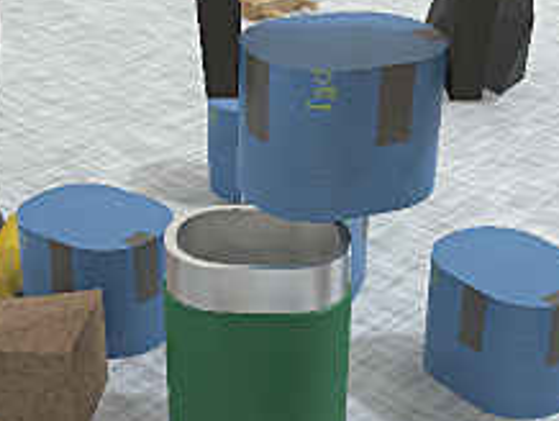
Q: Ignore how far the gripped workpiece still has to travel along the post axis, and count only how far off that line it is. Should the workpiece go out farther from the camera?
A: No

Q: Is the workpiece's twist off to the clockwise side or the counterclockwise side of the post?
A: counterclockwise

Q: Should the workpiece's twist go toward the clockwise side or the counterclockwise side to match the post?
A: clockwise

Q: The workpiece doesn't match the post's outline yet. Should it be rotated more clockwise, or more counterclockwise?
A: It should be rotated more clockwise.

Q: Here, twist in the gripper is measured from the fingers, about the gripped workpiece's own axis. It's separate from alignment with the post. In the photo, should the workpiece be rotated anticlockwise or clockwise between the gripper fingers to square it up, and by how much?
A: It should be rotated 25.2° clockwise between the fingers.

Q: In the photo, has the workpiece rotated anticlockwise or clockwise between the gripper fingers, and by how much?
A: It has rotated 25.2° anticlockwise between the fingers.

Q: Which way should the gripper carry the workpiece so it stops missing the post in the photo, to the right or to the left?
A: It should carry it to the left.

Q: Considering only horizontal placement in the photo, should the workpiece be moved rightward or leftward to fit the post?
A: It should be moved leftward.

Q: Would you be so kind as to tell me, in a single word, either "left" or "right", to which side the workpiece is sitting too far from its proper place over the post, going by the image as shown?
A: right
